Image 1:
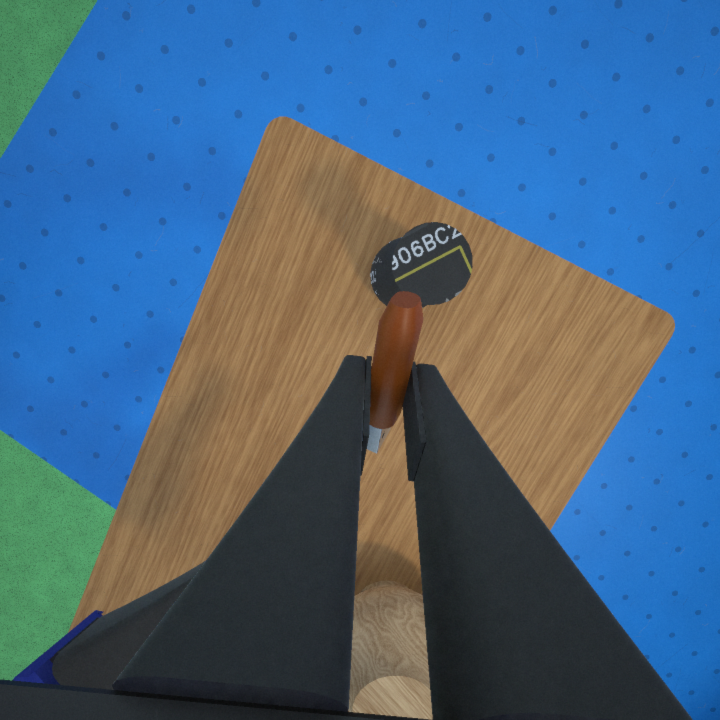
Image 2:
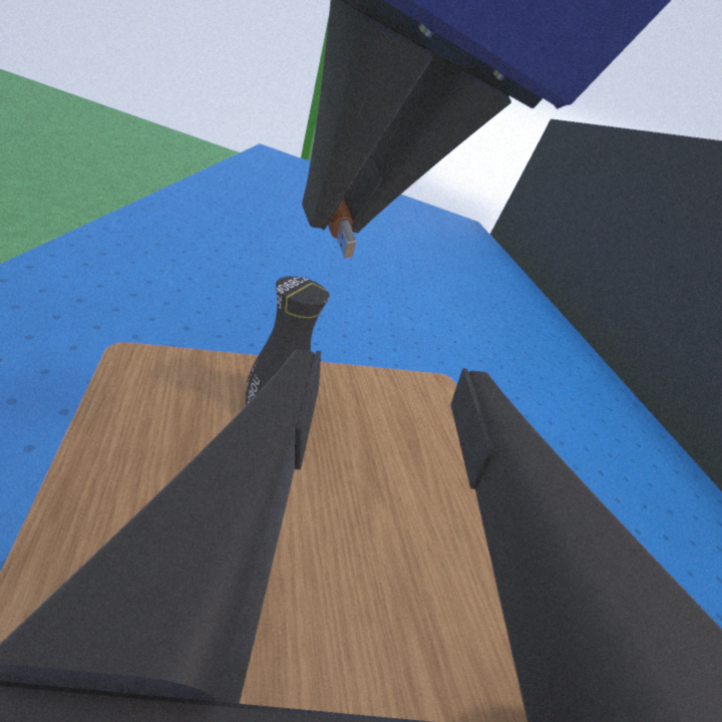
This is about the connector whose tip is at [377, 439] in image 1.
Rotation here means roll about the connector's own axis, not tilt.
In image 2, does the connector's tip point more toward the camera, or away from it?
toward
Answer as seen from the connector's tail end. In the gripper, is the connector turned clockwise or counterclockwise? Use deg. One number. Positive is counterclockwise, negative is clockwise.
-23
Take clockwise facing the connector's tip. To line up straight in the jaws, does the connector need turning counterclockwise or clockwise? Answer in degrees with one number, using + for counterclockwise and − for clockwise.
-23
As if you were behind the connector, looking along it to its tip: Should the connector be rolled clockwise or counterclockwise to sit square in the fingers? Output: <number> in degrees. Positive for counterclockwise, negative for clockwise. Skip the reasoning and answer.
23
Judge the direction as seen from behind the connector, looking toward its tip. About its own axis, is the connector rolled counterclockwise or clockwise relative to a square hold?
clockwise
